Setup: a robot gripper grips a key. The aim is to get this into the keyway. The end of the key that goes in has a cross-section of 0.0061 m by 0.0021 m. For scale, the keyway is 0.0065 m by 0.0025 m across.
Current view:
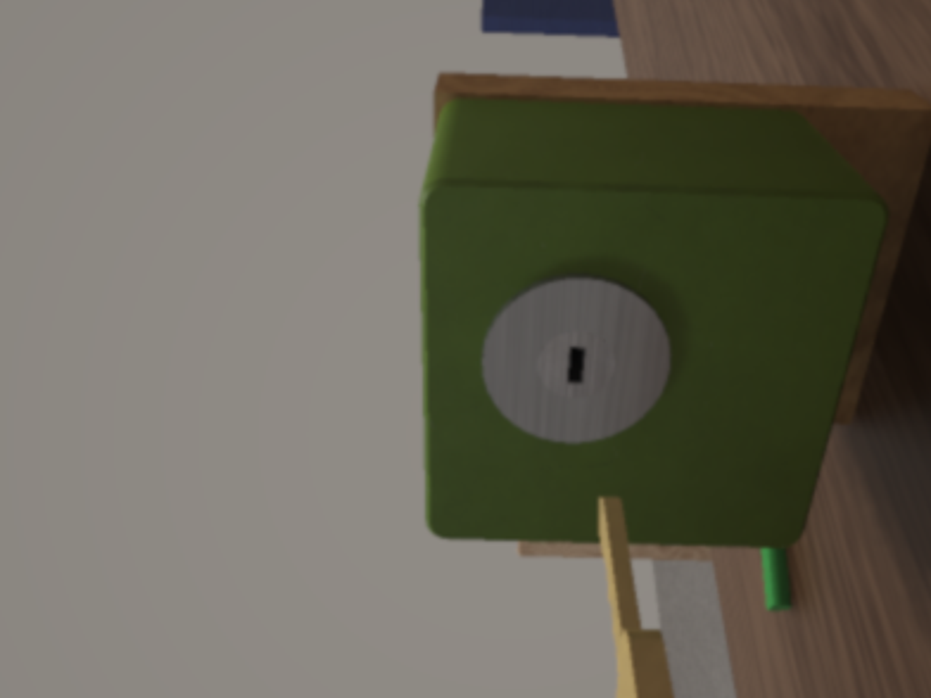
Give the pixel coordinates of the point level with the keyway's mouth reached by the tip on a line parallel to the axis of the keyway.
[587, 350]
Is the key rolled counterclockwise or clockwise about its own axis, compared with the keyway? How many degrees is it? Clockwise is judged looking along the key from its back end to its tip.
counterclockwise, 2 deg
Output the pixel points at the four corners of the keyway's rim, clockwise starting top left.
[569, 346], [585, 347], [582, 383], [567, 382]
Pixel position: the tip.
[608, 503]
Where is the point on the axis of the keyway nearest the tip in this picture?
[594, 520]
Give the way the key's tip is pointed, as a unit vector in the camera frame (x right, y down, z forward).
[0.00, -0.56, 0.83]
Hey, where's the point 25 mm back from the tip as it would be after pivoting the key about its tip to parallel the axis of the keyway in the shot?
[629, 660]
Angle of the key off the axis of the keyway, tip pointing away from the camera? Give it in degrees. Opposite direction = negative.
0
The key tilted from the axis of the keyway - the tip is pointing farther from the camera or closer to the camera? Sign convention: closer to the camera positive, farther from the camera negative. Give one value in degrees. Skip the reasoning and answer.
0
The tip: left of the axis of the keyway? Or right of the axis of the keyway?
right
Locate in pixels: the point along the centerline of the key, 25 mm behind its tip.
[630, 662]
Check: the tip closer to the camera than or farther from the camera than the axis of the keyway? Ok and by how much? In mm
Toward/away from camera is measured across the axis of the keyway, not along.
closer, 2.4 mm
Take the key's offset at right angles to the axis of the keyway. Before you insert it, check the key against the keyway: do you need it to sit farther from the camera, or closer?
Farther
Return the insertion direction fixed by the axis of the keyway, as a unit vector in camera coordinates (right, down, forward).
[0.00, -0.56, 0.83]
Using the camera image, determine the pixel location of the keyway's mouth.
[576, 365]
